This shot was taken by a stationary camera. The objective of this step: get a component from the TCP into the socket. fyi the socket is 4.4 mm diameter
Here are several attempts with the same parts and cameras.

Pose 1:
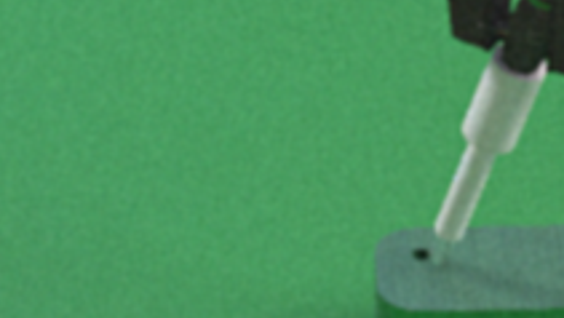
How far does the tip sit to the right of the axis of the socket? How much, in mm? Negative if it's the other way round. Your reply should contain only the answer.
3.4
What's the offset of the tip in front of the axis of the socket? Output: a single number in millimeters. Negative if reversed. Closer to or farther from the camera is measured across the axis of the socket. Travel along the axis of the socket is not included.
2.2
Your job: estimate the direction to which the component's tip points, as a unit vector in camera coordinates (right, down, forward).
[-0.28, 0.59, 0.75]
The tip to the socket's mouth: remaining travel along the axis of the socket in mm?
0.7 mm

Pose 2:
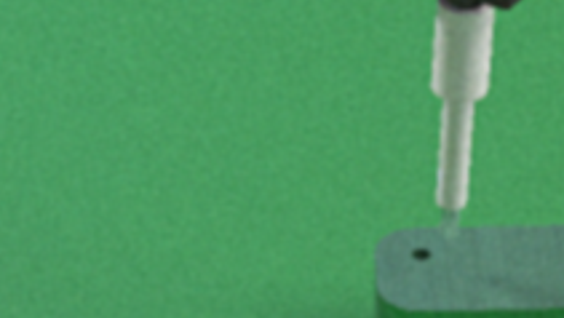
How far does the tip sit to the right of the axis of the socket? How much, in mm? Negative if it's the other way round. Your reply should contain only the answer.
5.7
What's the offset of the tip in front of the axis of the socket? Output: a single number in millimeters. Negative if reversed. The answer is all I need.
4.0
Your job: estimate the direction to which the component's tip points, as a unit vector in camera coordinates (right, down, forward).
[-0.04, 0.72, 0.69]
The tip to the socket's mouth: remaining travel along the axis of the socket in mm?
8.3 mm

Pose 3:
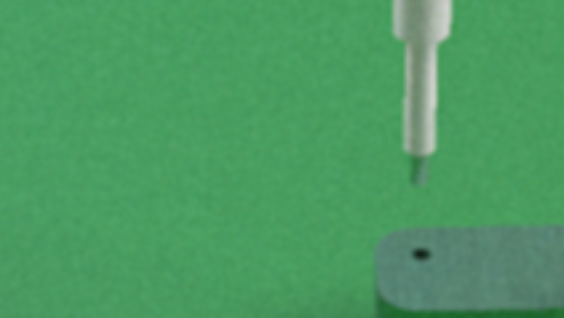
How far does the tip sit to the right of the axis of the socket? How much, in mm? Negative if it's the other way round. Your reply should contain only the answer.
-0.9
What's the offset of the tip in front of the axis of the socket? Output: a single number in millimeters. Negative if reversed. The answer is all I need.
1.8
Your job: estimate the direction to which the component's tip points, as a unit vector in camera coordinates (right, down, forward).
[0.00, 0.72, 0.69]
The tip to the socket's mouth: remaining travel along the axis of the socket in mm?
19.7 mm

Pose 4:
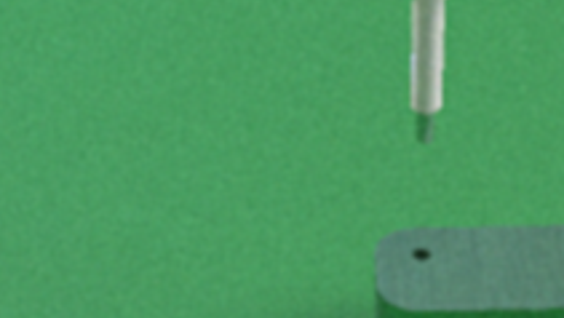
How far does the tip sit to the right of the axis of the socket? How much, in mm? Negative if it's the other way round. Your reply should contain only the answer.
0.0
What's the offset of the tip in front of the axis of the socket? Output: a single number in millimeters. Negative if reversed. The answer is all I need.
0.0
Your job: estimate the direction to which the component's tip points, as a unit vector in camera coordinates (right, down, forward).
[-0.01, 0.72, 0.70]
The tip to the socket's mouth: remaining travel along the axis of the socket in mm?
28.7 mm

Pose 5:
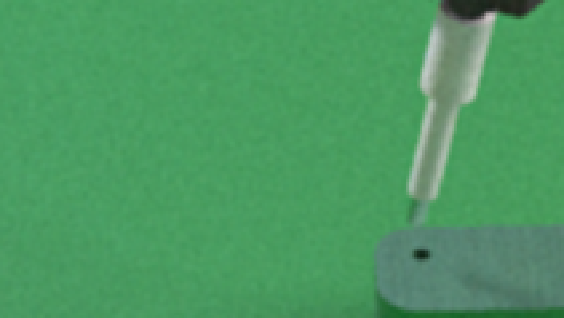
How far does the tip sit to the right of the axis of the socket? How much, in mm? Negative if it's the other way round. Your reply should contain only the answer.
-1.5
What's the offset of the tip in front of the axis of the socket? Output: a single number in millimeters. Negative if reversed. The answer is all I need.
2.5
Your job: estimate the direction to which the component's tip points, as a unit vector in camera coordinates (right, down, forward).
[-0.17, 0.63, 0.76]
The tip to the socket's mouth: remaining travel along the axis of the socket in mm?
10.3 mm

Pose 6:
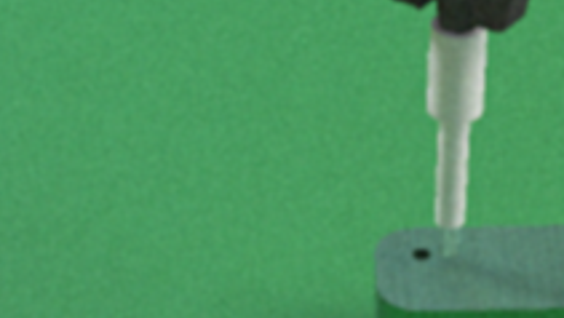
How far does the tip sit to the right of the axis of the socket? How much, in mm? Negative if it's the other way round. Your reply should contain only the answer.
5.7
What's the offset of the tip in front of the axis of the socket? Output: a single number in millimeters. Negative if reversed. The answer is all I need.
1.6
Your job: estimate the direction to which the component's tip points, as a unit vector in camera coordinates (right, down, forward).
[-0.02, 0.72, 0.70]
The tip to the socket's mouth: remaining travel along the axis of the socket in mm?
2.0 mm
